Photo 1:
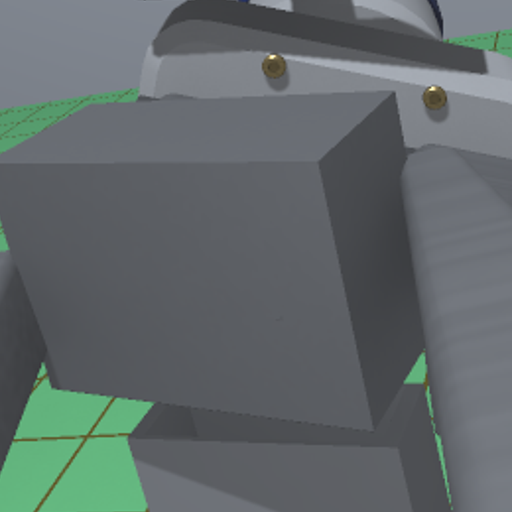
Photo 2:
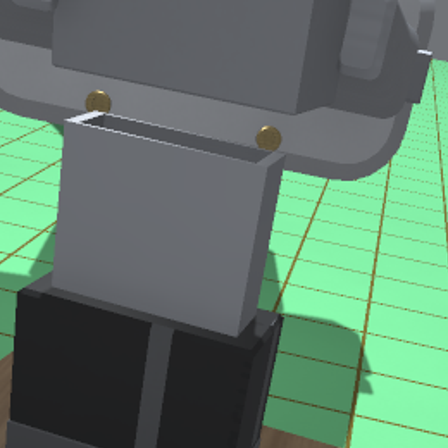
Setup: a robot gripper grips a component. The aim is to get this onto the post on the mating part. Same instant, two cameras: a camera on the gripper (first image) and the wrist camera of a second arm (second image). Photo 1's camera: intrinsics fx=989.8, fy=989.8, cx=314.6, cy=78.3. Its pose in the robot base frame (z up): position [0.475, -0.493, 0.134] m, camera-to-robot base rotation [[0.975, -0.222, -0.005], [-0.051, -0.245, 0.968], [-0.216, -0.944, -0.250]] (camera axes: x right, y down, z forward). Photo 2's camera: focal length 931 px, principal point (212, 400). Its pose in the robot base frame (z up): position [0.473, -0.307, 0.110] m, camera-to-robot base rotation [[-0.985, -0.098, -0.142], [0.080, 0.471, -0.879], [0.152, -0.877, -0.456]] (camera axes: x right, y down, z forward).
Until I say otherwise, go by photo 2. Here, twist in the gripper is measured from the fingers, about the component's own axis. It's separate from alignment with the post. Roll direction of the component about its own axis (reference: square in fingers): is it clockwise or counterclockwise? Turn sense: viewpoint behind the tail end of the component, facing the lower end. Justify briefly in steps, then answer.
Across its lower end, its midline runs from (82, 63) to (315, 110)
Square in the fingers, that would run from (64, 68) to (321, 102)
So it's rolled about 24° clockwise
So: clockwise
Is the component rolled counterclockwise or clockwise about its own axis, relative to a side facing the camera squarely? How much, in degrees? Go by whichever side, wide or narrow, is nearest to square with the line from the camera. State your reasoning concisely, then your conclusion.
Across its lower end, its midline runs from (82, 63) to (315, 110)
Square to the camera, that would run from (64, 68) to (321, 102)
So it's rolled about 25° clockwise
So: clockwise, 25°
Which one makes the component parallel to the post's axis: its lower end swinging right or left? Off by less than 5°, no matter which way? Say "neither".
neither
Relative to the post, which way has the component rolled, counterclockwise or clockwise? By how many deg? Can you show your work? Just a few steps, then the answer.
Across its lower end, its midline runs from (82, 63) to (315, 110)
Matched to the post, that would run from (76, 63) to (319, 108)
So it's rolled about 6° clockwise
So: clockwise, 6°
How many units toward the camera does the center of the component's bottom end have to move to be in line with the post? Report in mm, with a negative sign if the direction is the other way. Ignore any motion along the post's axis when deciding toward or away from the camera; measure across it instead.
+1.2
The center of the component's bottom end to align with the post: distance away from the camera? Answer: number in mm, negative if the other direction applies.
-1.2
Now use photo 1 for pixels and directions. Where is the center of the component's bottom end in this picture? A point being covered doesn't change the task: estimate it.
(242, 361)
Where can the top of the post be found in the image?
(273, 411)
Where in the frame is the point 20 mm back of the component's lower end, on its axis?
(187, 137)
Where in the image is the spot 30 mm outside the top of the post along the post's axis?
(186, 80)
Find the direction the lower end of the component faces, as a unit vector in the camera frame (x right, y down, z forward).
[0.19, 0.94, 0.27]
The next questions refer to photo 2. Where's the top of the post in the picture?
(176, 137)
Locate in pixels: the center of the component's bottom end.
(194, 85)
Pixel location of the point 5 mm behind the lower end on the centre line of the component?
(199, 39)
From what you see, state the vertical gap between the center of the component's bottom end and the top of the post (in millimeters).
5.9 mm
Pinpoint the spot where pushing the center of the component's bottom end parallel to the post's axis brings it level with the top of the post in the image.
(186, 136)
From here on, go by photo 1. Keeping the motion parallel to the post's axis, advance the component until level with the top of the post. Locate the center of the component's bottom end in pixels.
(258, 421)
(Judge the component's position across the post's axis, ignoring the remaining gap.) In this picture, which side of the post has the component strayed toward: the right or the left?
It has strayed toward the left.
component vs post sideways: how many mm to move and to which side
1.4 mm, right
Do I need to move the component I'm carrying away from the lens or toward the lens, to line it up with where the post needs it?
I need to move it away from the lens.
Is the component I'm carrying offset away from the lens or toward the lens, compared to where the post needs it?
It's offset toward the lens.
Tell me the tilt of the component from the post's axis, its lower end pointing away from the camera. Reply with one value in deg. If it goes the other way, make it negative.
+1
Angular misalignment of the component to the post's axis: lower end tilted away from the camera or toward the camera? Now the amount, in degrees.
away, 1°
